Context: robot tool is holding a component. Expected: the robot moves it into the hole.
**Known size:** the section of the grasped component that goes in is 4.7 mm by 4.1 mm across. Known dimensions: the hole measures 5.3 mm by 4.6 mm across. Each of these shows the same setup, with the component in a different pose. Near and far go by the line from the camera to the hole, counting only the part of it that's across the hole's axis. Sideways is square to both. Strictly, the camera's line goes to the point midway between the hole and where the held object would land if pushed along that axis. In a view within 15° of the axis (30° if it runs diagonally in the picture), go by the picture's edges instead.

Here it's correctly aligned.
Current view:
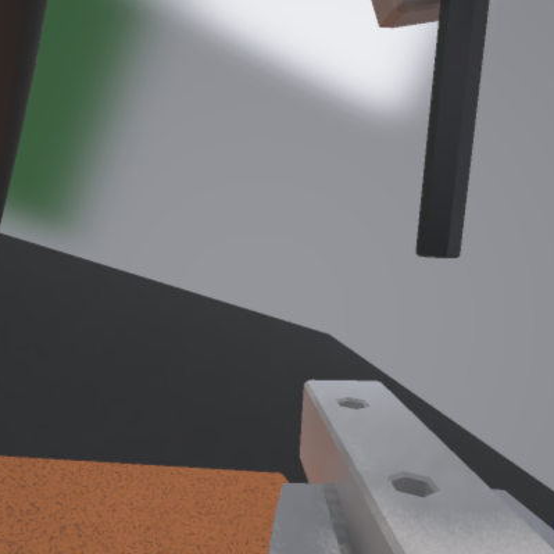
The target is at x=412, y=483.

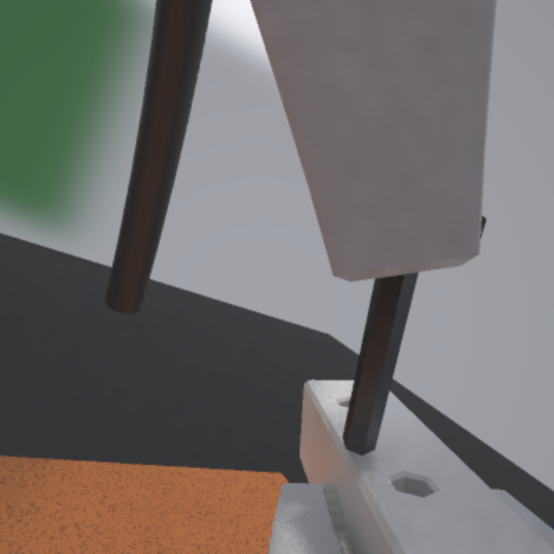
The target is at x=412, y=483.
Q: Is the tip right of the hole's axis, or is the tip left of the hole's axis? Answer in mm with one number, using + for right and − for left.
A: -7.3
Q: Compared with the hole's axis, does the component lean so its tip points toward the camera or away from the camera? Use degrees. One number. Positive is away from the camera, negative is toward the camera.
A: 15
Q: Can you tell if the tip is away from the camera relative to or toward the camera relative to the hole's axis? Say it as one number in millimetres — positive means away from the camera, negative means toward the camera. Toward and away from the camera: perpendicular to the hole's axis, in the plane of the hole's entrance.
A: 7.0
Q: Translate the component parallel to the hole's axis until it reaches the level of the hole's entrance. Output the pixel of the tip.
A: x=357, y=450
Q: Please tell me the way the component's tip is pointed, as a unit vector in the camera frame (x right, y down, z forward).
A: [-0.08, 0.89, 0.45]

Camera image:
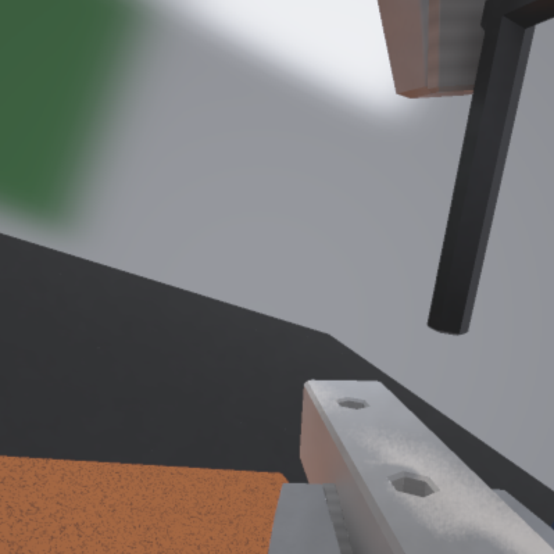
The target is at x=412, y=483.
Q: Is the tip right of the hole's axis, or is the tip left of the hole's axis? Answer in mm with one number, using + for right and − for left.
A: 1.9
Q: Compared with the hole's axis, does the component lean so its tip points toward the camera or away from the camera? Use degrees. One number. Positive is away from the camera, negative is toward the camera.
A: 2
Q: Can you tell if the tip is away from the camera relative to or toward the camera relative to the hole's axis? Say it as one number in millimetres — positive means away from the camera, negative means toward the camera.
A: 3.2
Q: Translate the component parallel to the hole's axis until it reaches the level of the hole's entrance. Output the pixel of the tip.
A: x=430, y=475
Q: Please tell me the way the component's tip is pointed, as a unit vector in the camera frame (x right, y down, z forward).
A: [-0.11, 0.96, 0.24]

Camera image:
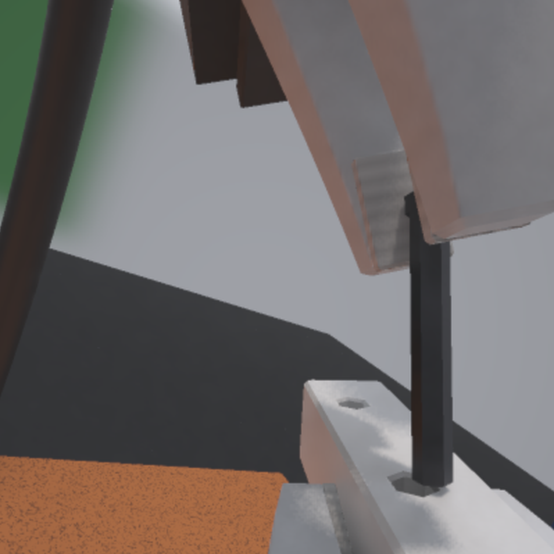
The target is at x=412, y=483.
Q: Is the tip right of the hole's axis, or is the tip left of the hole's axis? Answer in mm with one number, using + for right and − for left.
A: 2.2
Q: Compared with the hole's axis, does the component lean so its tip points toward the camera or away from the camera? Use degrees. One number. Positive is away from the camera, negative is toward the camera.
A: -13
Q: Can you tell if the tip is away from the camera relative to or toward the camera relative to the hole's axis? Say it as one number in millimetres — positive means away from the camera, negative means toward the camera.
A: -0.1
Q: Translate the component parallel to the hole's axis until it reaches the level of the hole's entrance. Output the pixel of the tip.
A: x=431, y=487
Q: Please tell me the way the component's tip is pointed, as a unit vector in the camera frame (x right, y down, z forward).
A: [-0.01, 1.00, -0.06]

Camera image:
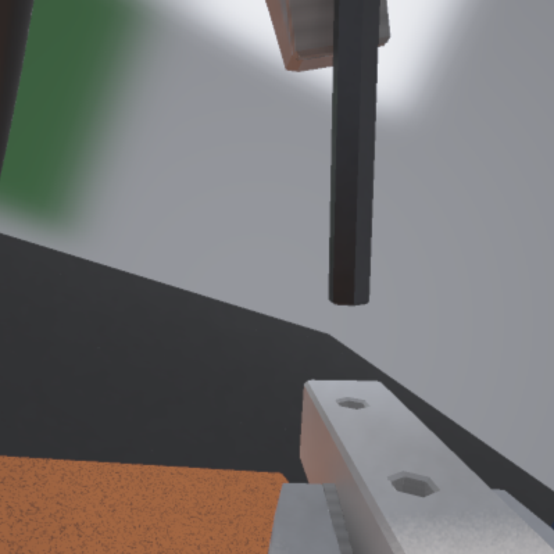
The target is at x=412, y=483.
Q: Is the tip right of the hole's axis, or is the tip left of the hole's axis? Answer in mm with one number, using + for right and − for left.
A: -9.1
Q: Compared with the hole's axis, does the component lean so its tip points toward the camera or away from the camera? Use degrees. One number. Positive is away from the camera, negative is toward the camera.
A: 2
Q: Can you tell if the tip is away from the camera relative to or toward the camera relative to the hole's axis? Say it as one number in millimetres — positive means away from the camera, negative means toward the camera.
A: -3.0
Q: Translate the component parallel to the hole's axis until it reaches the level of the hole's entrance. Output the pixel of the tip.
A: x=334, y=482
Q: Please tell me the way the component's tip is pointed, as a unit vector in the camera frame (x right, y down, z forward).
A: [0.01, 0.98, 0.20]

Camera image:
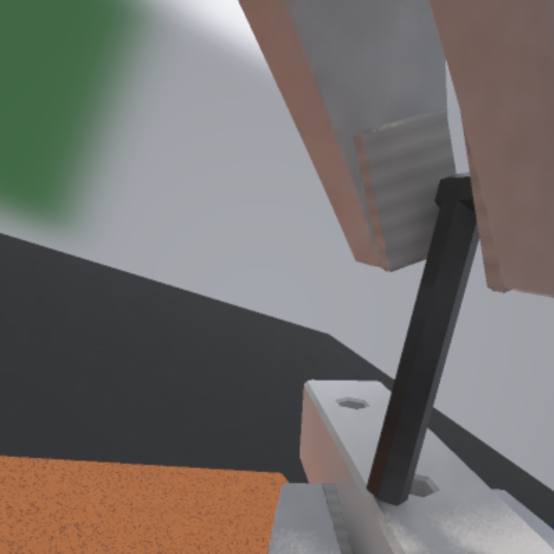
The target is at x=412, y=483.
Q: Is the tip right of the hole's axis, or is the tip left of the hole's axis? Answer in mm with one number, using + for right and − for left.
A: -2.8
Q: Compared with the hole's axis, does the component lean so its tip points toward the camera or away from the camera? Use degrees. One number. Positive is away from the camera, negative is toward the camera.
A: -7
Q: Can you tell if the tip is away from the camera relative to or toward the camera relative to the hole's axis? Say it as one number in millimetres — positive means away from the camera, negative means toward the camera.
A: -5.3
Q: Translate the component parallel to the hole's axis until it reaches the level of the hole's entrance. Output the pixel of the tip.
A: x=385, y=500
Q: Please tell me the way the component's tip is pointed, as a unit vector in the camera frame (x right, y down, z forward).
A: [-0.22, 0.97, 0.12]

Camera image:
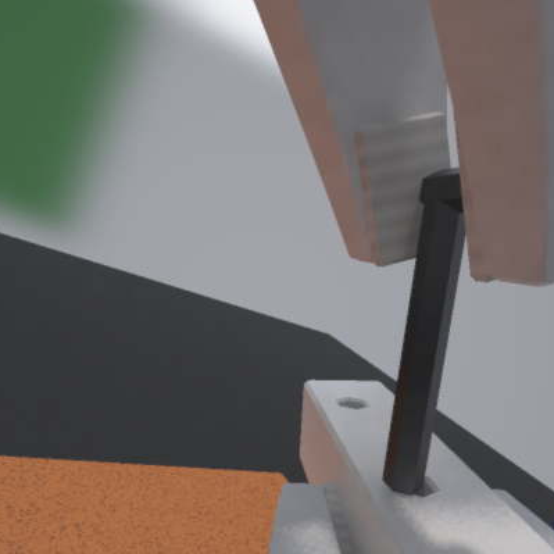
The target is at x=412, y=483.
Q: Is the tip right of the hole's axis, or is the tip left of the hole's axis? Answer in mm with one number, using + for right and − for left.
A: -1.2
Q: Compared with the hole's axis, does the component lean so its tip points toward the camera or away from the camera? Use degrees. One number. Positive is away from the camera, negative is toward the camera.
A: -1
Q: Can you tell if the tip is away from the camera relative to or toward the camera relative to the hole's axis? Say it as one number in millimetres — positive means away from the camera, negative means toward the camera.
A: -1.7
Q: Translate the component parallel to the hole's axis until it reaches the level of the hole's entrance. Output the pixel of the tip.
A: x=401, y=488
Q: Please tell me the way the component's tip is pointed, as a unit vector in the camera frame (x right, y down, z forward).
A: [-0.10, 0.98, 0.18]

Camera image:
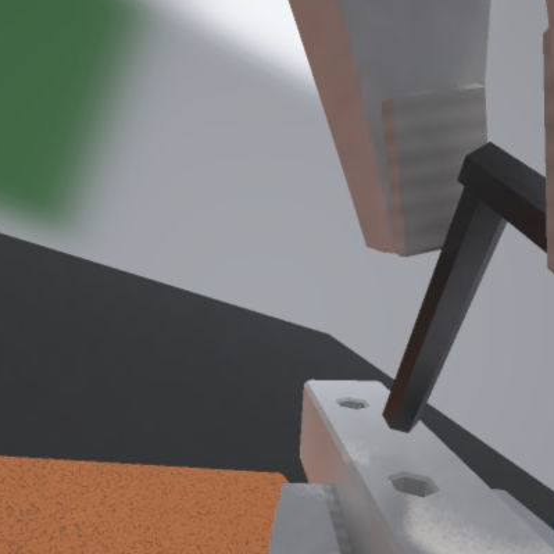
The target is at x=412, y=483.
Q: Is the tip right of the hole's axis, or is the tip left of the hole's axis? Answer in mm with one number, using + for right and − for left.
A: -2.4
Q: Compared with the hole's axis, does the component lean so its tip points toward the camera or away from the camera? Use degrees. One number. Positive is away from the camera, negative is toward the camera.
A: 29
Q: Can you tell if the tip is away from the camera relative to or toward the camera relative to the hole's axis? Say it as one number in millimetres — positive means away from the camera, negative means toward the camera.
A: 6.4
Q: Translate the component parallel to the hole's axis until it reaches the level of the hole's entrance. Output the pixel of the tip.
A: x=395, y=457
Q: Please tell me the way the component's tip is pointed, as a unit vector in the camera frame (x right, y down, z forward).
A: [-0.06, 0.75, 0.66]
